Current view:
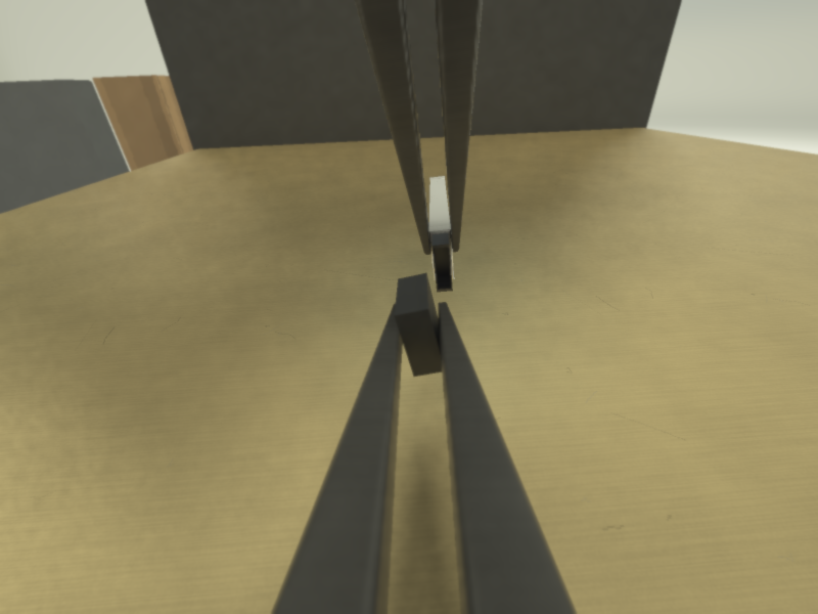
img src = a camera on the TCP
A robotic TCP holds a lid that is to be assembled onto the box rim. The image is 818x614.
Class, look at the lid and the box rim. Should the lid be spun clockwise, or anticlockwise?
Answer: clockwise

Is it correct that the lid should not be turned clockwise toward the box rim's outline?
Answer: No

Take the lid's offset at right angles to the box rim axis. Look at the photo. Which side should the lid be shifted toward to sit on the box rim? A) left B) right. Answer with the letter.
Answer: B

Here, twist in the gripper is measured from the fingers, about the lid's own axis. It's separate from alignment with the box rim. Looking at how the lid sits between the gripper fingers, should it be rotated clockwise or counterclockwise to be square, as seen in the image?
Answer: Clockwise

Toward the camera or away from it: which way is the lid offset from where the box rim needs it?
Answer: Away

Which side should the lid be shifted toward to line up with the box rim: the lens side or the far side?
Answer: the lens side

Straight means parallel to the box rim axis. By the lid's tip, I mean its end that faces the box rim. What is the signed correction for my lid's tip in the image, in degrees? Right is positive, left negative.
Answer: 2°

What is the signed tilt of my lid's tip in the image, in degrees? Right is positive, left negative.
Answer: -2°

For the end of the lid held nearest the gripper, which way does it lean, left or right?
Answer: right
